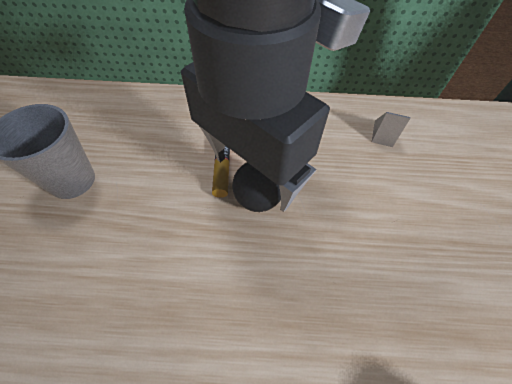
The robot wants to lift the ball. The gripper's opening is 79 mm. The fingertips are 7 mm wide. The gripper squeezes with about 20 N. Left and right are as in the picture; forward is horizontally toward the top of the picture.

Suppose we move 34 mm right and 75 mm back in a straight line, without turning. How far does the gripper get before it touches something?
About 25 mm
